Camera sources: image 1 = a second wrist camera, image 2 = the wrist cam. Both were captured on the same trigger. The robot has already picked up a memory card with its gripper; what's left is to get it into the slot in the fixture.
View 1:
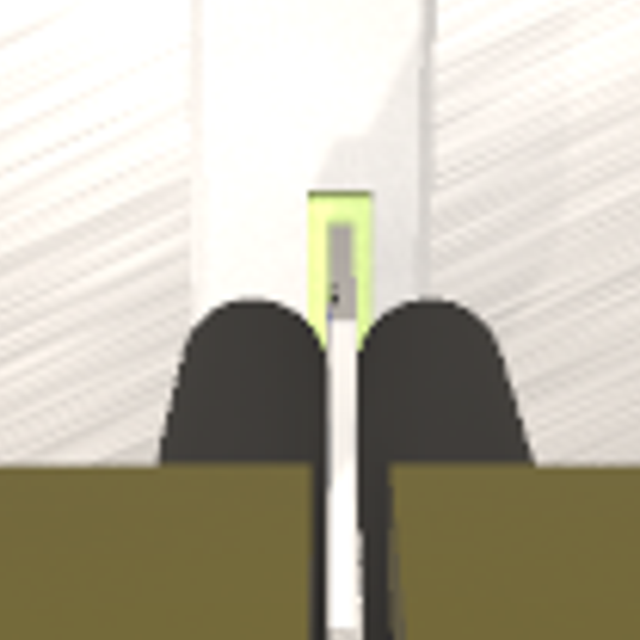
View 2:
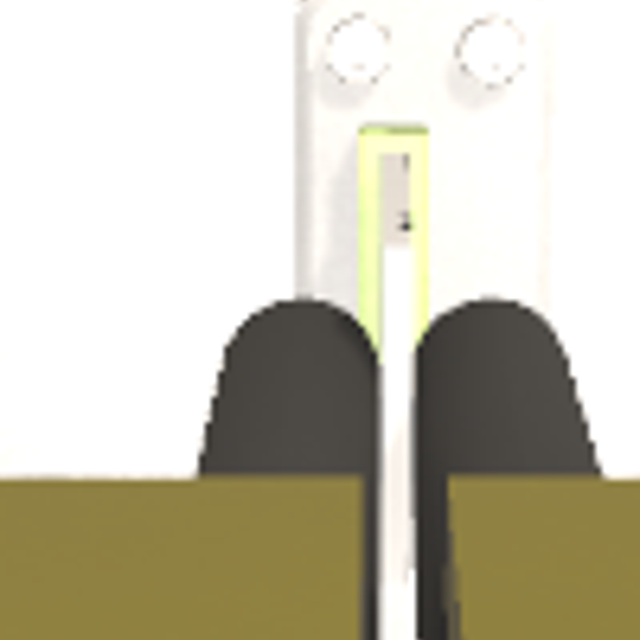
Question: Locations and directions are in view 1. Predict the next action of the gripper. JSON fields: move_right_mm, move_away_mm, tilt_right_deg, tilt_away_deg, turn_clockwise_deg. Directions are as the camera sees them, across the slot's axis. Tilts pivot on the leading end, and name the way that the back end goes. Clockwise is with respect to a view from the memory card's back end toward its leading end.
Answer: {"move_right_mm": 0.0, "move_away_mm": -0.2, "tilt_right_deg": 0, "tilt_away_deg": 0, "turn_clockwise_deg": 0}
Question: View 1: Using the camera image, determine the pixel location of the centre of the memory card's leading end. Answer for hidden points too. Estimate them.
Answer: (339, 355)
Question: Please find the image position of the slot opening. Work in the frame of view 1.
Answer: (339, 353)
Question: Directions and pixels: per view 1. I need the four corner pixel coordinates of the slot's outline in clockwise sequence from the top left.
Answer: (325, 217), (355, 217), (352, 483), (324, 483)
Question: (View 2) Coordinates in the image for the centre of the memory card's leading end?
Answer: (392, 299)
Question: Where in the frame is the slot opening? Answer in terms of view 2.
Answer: (392, 301)
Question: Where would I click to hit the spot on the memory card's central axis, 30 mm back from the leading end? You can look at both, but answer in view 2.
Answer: (396, 413)
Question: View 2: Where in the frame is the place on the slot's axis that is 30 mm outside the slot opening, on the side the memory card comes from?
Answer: (396, 415)
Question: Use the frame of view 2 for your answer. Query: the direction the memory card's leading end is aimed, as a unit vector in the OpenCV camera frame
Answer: [0.00, -0.32, 0.95]
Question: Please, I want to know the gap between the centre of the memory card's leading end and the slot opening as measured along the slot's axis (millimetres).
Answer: 0 mm
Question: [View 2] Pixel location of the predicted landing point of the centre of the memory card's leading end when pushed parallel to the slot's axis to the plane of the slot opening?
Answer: (392, 299)
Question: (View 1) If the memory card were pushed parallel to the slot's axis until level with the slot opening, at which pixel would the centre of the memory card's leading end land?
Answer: (339, 355)
